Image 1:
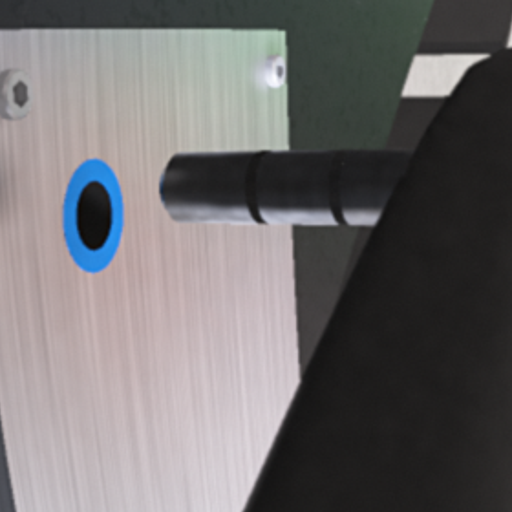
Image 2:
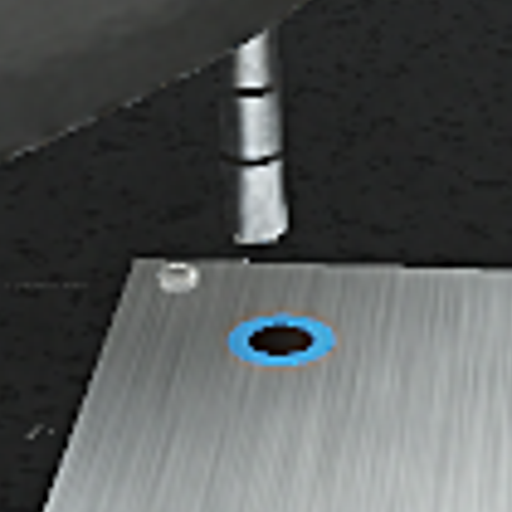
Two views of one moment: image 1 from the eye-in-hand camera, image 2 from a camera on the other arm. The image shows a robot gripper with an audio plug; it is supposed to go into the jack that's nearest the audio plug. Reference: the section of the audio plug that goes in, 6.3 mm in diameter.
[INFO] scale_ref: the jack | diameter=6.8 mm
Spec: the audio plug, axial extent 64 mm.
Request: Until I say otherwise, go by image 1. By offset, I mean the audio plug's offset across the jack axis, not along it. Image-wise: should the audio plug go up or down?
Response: Down
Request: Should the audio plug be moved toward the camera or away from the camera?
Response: away from the camera
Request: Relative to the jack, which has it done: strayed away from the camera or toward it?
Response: toward
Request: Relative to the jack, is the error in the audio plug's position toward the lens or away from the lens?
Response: Toward the lens
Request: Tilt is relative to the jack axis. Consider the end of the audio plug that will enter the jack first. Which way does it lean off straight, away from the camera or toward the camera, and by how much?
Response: Away from the camera, 2°
